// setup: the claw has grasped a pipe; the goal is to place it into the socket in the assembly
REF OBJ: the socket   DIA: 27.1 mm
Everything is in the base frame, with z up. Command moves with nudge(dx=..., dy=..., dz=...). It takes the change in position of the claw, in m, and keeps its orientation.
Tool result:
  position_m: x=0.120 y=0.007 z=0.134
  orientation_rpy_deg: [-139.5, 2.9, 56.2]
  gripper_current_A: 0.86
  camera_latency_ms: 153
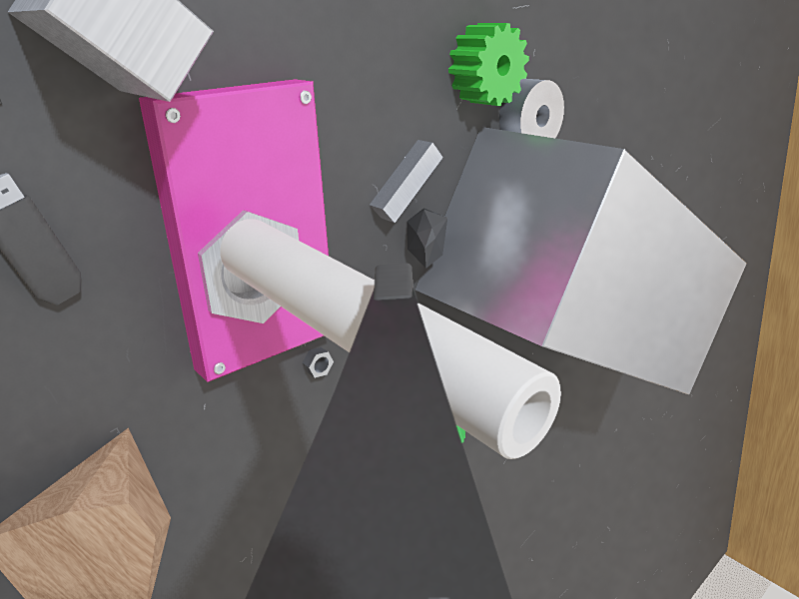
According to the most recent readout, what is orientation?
[-139.5, 2.9, 56.2]
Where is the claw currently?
x=0.120 y=0.007 z=0.134
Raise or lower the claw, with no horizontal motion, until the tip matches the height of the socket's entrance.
nudge(dx=0.000, dy=0.000, dz=-0.018)
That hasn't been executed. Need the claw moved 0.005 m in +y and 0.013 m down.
nudge(dx=0.000, dy=0.005, dz=-0.013)
